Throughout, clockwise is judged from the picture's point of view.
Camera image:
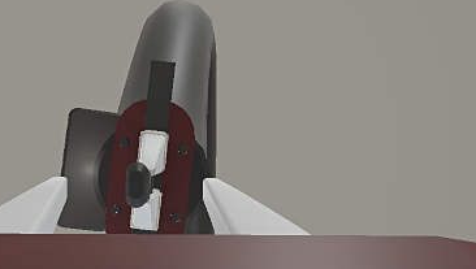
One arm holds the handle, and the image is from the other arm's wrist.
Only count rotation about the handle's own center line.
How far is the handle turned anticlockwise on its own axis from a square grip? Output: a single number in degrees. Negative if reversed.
4.5
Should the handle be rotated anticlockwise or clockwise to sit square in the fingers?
clockwise
